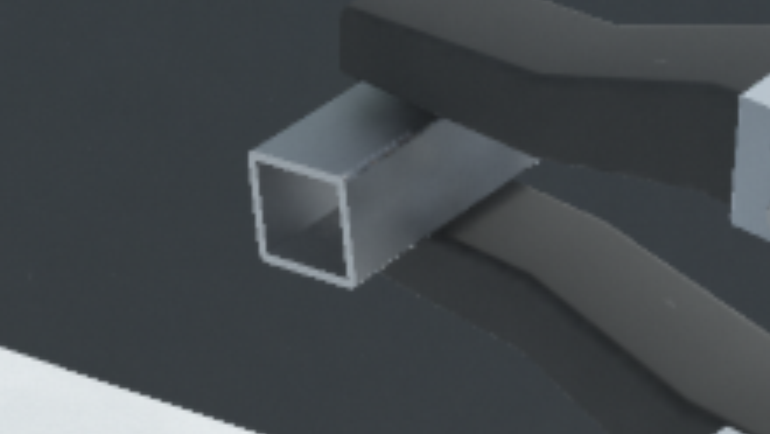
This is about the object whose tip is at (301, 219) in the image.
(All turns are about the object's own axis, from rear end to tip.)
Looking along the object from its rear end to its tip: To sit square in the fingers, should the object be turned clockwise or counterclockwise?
counterclockwise

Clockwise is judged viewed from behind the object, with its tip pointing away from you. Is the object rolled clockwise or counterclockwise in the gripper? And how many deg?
clockwise, 9°

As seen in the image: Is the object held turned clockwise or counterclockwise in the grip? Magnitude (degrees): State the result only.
counterclockwise, 9°

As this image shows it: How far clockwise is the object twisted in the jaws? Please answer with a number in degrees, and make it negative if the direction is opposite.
-9
